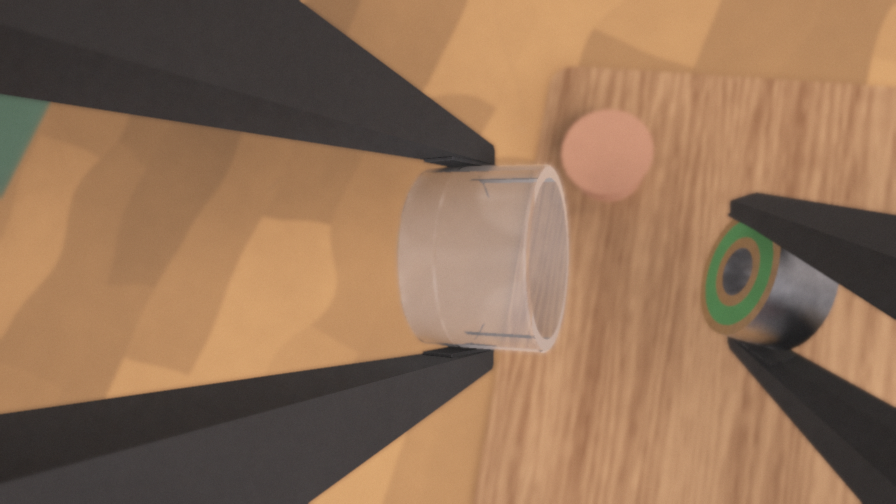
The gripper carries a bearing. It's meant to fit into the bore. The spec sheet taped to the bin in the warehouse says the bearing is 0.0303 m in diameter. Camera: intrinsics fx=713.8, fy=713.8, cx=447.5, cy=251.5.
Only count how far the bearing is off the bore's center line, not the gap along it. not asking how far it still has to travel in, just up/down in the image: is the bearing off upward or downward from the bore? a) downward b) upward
a
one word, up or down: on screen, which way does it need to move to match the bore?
up
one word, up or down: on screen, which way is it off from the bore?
down
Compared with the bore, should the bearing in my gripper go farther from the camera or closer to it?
It should go closer to the camera.
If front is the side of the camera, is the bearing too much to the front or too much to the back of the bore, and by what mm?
Too much to the back, 46.6 mm.
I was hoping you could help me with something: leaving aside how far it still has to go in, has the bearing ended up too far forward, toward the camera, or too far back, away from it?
back
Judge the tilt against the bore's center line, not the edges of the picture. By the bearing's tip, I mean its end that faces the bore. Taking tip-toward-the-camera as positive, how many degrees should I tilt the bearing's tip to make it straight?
-31 degrees
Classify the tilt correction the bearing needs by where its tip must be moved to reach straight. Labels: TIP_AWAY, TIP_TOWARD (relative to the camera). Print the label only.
TIP_AWAY
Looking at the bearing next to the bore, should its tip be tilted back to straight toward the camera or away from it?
Its tip should be tilted back away from the camera.
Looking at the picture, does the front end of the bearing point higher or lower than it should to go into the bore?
higher
